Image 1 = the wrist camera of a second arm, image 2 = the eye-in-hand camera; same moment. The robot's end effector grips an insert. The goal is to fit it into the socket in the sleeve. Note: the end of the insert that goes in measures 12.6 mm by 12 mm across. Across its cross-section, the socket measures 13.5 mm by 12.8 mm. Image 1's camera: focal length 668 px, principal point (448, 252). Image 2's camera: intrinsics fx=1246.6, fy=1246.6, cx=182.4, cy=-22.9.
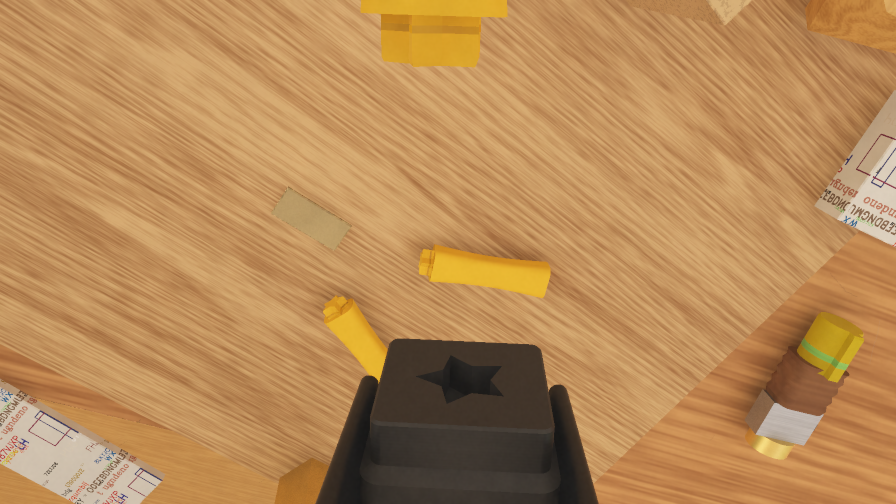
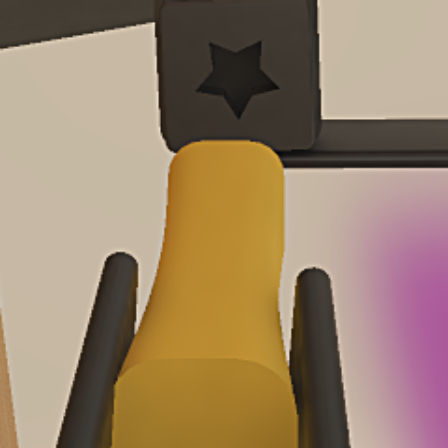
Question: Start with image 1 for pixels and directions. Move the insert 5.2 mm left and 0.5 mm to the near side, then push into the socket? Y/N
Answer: No. That move goes the wrong way. Move the insert 5.2 mm right and 0.5 mm to the near side. Then push it straight in.
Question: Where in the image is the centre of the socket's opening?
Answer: (463, 378)
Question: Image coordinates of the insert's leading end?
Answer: (434, 63)
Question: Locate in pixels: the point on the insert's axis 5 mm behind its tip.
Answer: (435, 20)
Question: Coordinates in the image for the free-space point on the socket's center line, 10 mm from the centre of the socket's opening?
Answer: (466, 317)
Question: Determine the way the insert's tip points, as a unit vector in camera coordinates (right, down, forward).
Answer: [-0.03, 0.94, 0.35]
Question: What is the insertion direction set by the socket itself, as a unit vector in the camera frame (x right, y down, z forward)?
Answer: [-0.03, 0.94, 0.35]
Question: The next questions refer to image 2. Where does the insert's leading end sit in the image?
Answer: (227, 196)
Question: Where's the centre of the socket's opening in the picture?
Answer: (236, 76)
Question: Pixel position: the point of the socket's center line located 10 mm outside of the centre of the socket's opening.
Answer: (235, 91)
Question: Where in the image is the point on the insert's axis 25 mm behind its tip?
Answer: (220, 272)
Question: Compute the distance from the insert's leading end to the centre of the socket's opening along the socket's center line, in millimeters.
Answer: 44.3
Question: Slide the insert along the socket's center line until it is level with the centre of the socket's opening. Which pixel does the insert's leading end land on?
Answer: (235, 108)
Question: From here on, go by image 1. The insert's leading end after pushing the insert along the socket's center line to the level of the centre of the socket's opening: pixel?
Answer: (428, 375)
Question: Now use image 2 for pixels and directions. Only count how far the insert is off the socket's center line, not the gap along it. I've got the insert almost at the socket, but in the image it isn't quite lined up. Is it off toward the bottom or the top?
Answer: bottom
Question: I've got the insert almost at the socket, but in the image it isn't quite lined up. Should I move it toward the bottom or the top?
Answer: top
